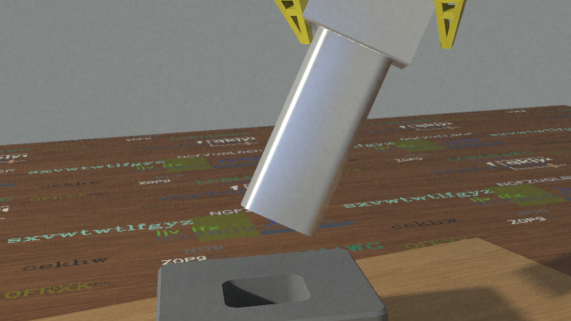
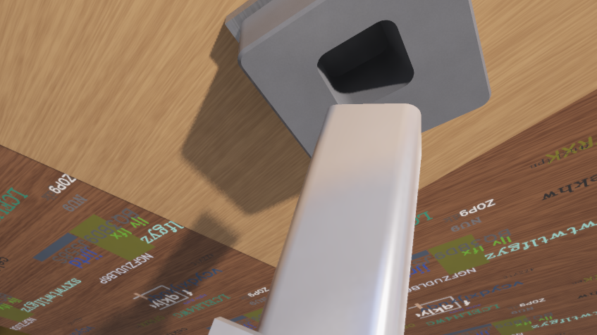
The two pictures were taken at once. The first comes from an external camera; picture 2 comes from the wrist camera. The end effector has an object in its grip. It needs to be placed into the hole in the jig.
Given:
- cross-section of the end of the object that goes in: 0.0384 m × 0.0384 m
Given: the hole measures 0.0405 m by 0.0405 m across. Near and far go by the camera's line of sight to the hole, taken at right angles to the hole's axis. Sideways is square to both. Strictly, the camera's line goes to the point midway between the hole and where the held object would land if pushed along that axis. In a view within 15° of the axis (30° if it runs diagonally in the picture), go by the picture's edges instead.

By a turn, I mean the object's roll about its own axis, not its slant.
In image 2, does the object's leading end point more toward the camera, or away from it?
away
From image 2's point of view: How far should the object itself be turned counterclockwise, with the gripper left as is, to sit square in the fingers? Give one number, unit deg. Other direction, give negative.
-23
